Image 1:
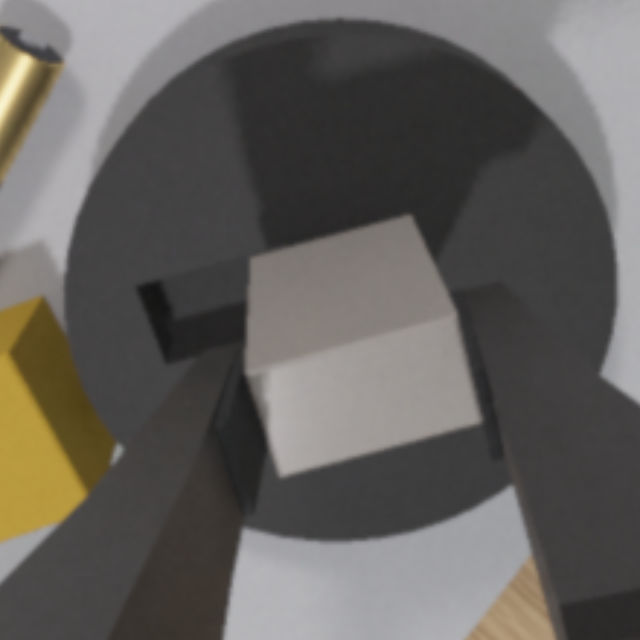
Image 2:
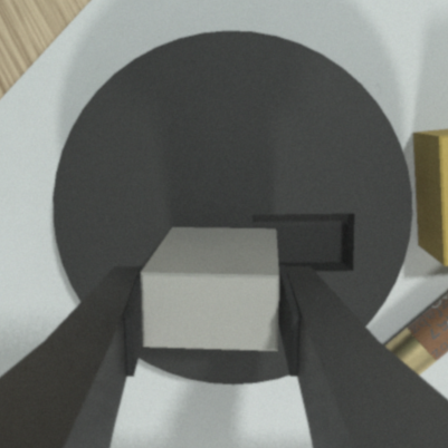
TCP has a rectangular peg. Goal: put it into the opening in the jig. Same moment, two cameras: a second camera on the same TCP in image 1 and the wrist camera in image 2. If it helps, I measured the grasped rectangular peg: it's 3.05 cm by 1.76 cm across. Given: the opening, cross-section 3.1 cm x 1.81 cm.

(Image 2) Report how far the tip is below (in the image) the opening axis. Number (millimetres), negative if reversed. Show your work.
Tip at (224, 256), opening at (303, 242)
Gap along the axis ≈ 7.5 mm
Pushed straight in, it lands at (224, 250)
Its miss has a component of 8.5 px toward the bottom of the picture
Scale that way ≈ 3.16 px/mm
Offset = 8.5 / 3.16 = 2.7 mm
Answer: 2.7

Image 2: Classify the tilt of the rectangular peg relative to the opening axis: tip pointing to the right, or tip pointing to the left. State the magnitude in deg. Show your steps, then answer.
Tip at (224, 256)
30 mm back along its center line: (215, 287)
If it were straight, that would be at (220, 284)
The difference has a component of 4.9 px to the left
At about 3.99 px/mm, that's 4.9 / 3.99 = 1.2 mm
Its rear end leans asin(1.2 / 30) = 2° that way, so its tip points to the right
Answer: 2 degrees right

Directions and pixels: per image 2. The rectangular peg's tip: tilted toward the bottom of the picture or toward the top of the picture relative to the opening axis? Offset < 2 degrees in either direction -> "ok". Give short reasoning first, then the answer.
Tip at (224, 256)
30 mm back along its center line: (215, 287)
If it were straight, that would be at (220, 284)
The difference has a component of 2.8 px toward the bottom of the picture
At about 3.85 px/mm, that's 2.8 / 3.85 = 0.7 mm
Its rear end leans asin(0.7 / 30) = 1° that way, so its tip points toward the top of the picture
Answer: ok
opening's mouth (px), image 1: (225, 305)
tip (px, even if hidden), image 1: (342, 278)
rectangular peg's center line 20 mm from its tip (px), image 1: (351, 320)
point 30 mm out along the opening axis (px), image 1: (213, 379)
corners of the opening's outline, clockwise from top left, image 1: (134, 285), (288, 243), (314, 325), (165, 365)
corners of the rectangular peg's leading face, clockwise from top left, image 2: (174, 228), (274, 230), (273, 284), (175, 281)
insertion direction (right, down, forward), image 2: [0.04, -0.18, 0.98]
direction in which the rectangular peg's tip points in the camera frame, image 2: [0.08, -0.21, 0.98]
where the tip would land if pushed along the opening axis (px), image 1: (340, 263)

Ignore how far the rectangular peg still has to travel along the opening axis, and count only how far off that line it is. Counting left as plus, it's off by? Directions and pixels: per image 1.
-22.1 mm

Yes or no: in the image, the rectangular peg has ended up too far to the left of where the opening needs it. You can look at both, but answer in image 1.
No
